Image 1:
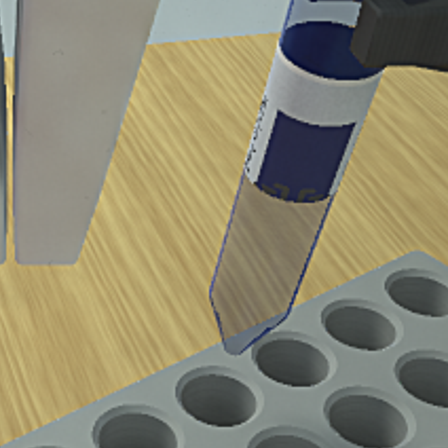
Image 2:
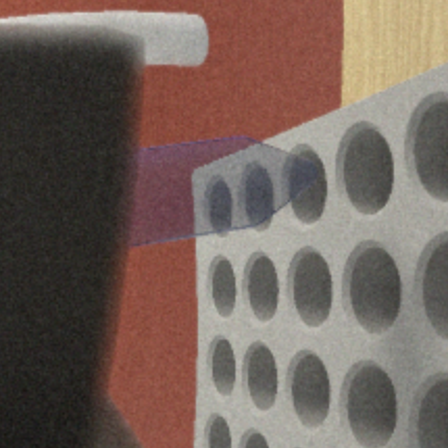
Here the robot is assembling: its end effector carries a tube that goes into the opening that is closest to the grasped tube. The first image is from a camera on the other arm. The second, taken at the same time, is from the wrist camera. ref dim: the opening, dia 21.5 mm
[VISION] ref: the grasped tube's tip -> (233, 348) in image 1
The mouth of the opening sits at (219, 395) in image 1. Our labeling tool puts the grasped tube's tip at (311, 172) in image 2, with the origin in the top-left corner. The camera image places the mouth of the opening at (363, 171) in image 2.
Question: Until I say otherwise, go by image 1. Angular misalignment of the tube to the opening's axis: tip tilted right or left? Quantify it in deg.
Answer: Left, 4 degrees
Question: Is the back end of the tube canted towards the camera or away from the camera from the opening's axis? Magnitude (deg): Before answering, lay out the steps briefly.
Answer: Tip at (233, 348)
50 mm back along its center line: (282, 199)
If it were straight, that would be at (270, 183)
The difference has a component of 12.8 px towards the camera
At about 2.31 px/mm, that's 12.8 / 2.31 = 5.5 mm
Its back end leans asin(5.5 / 50) = 6° that way, so its tip points away from the camera
Answer: Towards, 6 degrees
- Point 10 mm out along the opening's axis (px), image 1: (225, 369)
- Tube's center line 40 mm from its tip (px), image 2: (165, 193)
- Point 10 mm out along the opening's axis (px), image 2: (333, 170)
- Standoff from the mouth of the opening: 17.7 mm
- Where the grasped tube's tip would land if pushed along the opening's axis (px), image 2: (365, 173)
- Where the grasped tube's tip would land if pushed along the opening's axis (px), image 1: (223, 395)
